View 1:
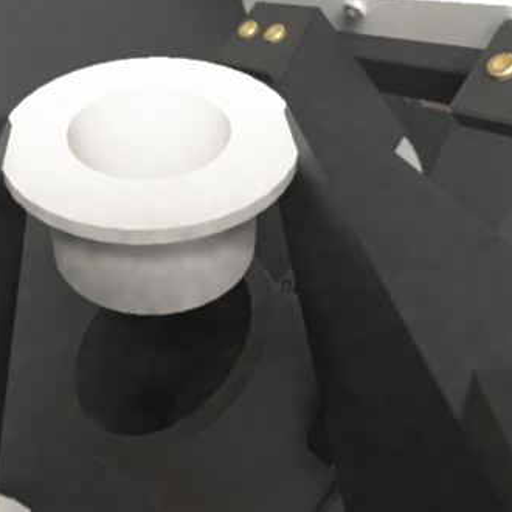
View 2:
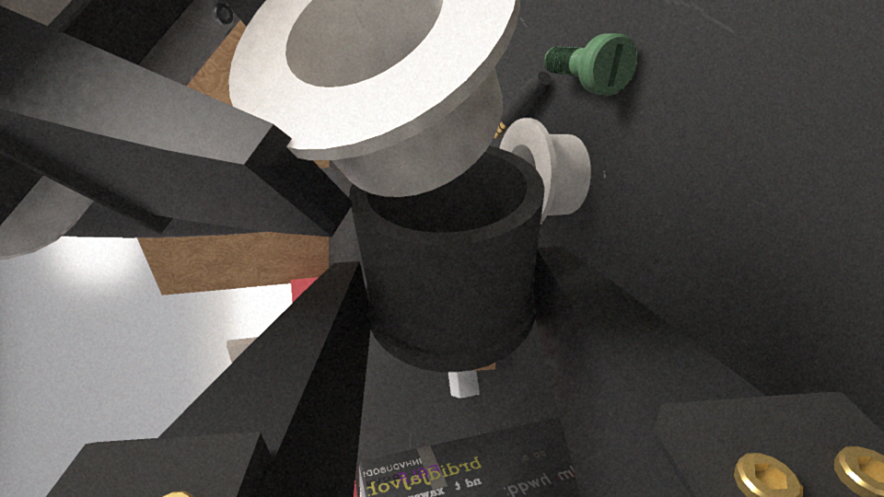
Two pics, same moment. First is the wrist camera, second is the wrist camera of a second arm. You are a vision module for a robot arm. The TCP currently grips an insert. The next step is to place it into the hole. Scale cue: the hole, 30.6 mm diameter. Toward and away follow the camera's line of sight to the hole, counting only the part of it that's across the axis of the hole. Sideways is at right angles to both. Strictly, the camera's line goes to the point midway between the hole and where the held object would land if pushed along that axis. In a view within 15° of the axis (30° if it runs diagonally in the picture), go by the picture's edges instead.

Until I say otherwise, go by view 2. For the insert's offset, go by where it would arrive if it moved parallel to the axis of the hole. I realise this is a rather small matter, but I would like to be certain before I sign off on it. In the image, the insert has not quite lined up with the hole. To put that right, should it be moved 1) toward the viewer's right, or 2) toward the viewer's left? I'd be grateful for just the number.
1
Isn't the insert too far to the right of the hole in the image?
No
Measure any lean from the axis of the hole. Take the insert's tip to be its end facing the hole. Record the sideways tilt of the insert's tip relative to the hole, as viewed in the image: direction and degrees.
Right, 16.5°
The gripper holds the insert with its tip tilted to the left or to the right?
The tip is tilted to the right.
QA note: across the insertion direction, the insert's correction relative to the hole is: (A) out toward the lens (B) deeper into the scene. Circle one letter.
B
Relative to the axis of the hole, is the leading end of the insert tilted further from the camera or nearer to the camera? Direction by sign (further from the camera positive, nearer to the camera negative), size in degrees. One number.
24.5
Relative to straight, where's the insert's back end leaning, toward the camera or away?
It's leaning toward the camera.
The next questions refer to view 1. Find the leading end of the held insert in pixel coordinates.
[154, 236]
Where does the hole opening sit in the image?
[159, 334]
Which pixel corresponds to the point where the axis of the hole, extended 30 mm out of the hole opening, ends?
[40, 205]
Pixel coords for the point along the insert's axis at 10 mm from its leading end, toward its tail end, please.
[151, 178]
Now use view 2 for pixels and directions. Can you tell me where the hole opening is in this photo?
[446, 184]
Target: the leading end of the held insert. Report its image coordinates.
[414, 119]
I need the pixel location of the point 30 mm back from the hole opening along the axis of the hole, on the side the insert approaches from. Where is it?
[439, 8]
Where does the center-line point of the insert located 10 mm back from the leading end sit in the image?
[387, 69]
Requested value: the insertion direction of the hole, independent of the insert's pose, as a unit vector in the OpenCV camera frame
[0.04, 0.77, 0.63]
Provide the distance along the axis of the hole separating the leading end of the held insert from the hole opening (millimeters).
16.4
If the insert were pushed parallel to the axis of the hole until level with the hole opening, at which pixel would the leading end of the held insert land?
[421, 208]
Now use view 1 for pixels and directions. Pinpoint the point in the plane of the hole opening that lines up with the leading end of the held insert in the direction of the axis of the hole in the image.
[212, 306]
